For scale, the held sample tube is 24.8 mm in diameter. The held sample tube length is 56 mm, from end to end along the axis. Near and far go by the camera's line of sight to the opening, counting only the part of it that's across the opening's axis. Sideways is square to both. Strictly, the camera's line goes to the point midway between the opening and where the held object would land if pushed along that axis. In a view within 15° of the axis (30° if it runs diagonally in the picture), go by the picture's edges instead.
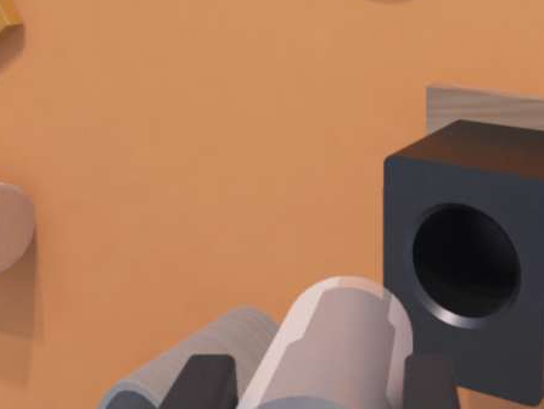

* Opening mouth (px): (459, 265)
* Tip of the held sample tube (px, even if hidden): (347, 339)
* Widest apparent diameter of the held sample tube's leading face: 117 px
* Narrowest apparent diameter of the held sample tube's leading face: 116 px
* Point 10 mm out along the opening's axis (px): (441, 282)
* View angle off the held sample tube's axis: 20°
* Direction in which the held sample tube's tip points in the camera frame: [0.00, -0.01, 1.00]
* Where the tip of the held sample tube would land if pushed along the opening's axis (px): (449, 255)
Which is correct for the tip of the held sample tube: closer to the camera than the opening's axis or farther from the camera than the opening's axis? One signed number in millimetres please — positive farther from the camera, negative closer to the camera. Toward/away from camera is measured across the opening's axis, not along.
0.5
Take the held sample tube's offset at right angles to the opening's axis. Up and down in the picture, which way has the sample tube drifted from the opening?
Up
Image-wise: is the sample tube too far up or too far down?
Too far up
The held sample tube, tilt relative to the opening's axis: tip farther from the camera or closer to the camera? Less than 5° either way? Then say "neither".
Farther
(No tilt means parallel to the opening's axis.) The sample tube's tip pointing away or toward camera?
away
